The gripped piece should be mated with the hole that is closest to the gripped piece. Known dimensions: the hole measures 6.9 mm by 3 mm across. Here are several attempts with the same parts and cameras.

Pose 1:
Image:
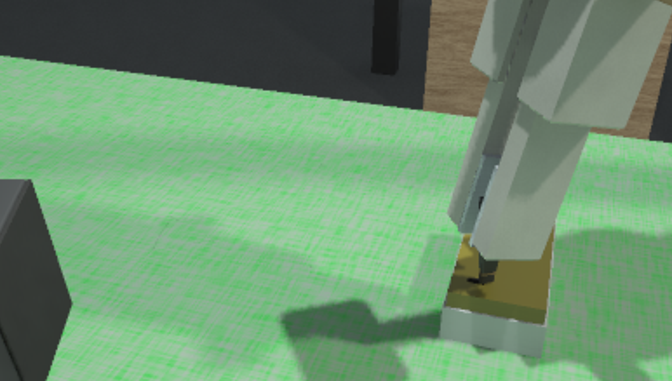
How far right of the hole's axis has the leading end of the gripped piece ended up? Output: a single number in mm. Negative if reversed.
3
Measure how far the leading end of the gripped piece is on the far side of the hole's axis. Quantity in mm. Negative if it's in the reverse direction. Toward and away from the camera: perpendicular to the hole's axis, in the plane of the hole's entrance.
0
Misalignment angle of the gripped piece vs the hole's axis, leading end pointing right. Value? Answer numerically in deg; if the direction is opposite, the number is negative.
1
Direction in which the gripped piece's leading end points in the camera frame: [0.02, 0.87, 0.50]

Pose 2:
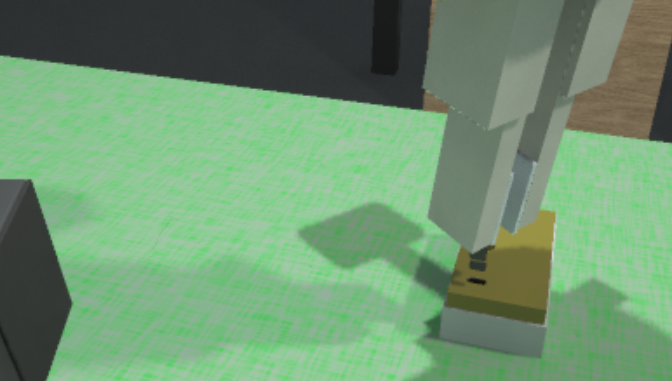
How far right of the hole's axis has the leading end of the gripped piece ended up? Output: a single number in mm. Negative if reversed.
0
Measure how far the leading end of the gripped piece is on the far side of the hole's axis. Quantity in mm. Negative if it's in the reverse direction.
-3
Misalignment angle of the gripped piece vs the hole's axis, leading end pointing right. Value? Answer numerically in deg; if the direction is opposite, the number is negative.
5
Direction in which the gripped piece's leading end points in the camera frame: [0.05, 0.92, 0.39]

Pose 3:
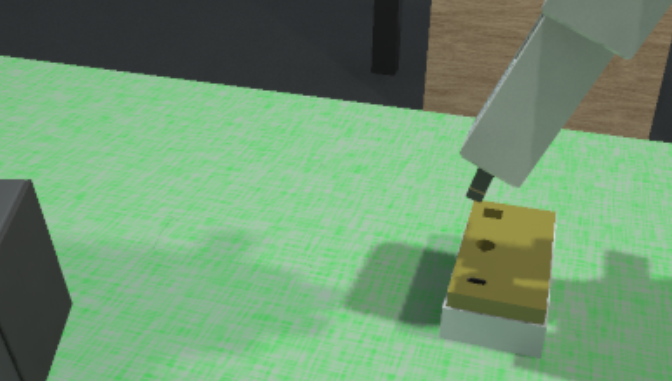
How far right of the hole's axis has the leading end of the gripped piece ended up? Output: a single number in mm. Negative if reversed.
-5
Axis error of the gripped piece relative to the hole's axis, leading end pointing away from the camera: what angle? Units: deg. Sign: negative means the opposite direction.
2
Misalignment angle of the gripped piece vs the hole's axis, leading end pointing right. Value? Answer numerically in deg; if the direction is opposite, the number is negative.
-15
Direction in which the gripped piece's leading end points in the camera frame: [-0.26, 0.80, 0.54]

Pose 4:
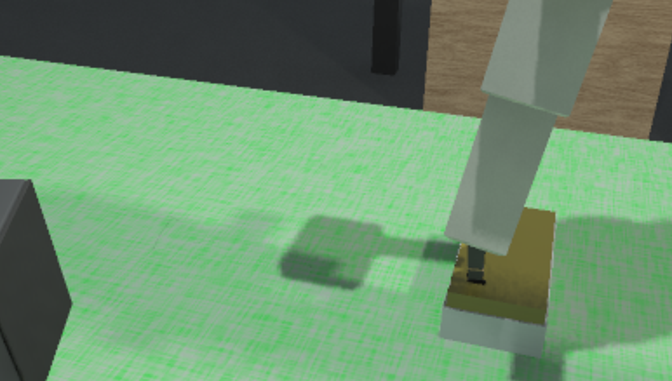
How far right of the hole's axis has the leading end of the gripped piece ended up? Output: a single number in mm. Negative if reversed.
-1
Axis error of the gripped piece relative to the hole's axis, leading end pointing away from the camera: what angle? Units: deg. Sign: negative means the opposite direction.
-8
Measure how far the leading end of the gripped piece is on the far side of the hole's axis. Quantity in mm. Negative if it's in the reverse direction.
-1
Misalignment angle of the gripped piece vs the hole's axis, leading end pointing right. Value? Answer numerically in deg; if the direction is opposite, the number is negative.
3
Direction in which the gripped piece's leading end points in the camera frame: [0.01, 0.94, 0.34]

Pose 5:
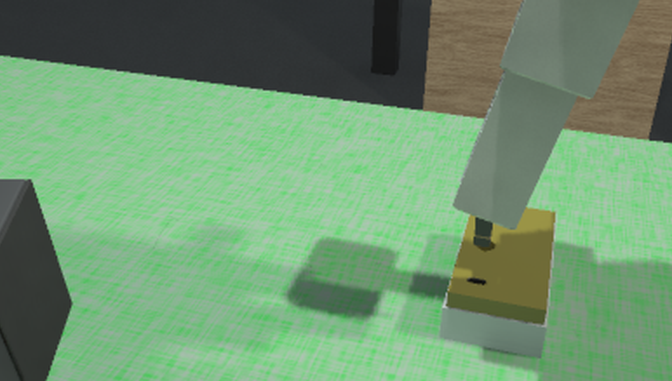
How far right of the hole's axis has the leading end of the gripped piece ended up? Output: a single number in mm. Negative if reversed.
0
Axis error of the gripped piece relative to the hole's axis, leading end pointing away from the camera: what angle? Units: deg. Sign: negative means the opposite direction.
0
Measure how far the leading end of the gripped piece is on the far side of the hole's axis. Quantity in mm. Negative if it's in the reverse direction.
0
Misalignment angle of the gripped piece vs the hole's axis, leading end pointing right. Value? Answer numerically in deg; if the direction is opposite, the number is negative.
0
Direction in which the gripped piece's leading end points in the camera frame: [-0.01, 0.88, 0.48]

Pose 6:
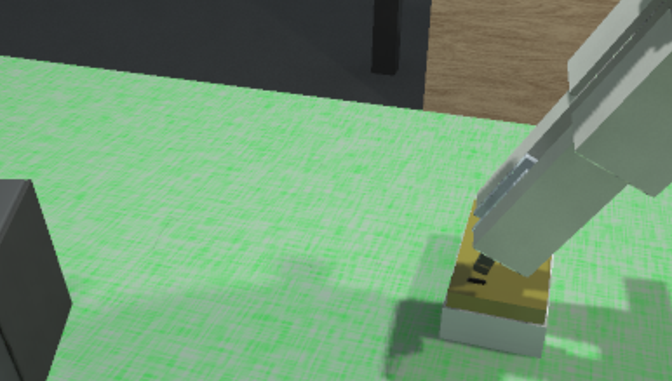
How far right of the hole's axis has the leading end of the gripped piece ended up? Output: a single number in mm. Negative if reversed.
1
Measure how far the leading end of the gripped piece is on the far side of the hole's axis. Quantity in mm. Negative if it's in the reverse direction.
-1
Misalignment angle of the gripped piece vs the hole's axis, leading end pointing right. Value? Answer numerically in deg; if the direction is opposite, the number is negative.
-15
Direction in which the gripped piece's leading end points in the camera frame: [-0.23, 0.74, 0.64]

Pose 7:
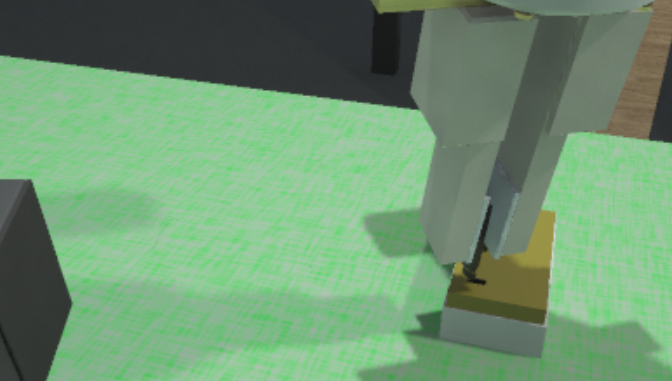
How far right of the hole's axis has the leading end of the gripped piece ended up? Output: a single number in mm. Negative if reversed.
-3
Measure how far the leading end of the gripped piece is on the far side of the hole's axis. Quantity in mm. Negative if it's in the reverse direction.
0
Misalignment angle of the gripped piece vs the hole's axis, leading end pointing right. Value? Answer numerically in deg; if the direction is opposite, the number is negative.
1
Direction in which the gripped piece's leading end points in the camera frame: [0.04, 0.78, 0.62]

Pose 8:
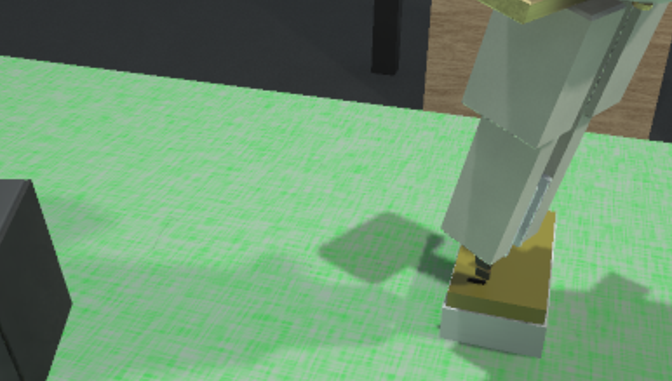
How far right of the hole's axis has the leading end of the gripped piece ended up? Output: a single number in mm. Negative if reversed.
2
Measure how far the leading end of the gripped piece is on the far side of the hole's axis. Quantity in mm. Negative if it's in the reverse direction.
0
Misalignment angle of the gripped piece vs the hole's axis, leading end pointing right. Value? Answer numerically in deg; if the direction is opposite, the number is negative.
0
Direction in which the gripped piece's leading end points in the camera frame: [-0.01, 0.88, 0.48]
